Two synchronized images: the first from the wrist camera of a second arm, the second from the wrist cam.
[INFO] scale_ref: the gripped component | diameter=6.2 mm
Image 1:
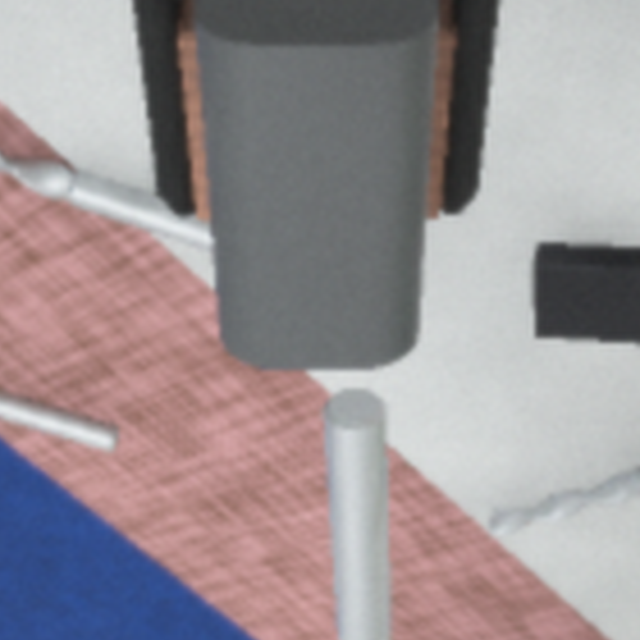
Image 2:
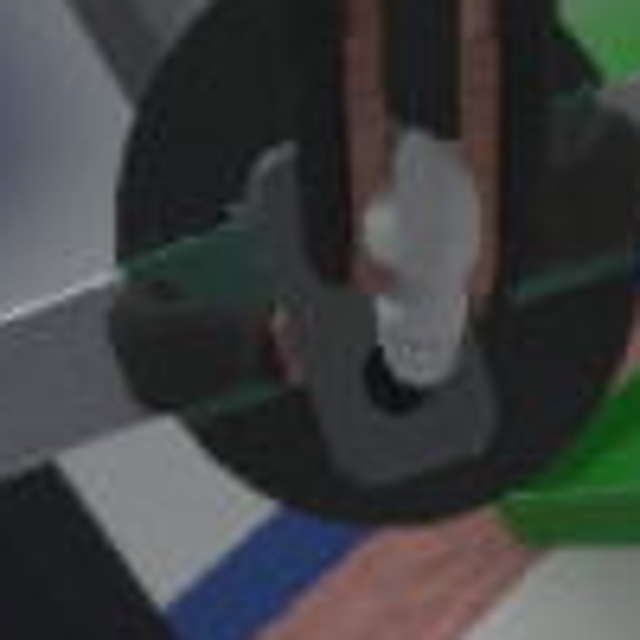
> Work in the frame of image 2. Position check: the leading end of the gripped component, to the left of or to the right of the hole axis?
Right

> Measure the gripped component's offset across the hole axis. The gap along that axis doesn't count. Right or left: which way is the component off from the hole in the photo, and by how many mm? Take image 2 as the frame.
Right, 2.8 mm

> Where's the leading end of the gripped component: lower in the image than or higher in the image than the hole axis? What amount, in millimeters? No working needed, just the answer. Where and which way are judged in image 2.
1.8 mm higher

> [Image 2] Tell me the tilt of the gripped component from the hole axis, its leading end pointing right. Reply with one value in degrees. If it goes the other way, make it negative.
-2.0

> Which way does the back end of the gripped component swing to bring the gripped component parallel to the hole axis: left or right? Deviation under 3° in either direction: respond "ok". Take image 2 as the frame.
ok

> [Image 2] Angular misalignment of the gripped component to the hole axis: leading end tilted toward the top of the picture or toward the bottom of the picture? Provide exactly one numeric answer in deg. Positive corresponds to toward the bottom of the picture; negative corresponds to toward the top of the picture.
2.9

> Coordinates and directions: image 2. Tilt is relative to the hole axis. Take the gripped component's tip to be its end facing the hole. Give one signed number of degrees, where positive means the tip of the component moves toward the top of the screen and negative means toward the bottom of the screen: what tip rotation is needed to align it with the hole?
2.9
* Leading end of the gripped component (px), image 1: (354, 403)
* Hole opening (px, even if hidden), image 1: (320, 221)
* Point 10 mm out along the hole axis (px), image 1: (320, 322)
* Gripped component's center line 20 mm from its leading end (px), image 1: (361, 558)
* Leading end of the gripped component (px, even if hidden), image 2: (420, 345)
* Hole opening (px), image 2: (397, 377)
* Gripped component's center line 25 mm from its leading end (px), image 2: (421, 309)
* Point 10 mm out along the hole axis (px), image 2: (392, 373)
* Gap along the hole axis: 18.5 mm
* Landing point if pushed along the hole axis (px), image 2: (427, 355)
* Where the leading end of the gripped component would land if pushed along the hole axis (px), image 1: (357, 226)

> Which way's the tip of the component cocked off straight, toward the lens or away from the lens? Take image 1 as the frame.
Away

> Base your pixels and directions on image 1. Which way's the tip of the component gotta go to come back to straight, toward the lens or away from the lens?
Toward
